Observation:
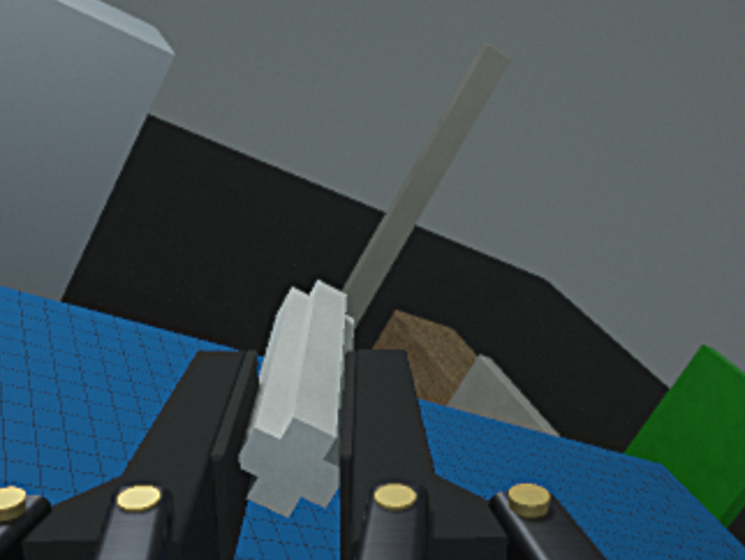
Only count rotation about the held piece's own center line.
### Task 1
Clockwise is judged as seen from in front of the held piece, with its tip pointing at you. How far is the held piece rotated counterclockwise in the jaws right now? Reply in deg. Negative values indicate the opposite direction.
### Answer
29
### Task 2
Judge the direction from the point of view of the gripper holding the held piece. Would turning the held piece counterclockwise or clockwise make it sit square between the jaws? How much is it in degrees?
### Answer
29 degrees counterclockwise
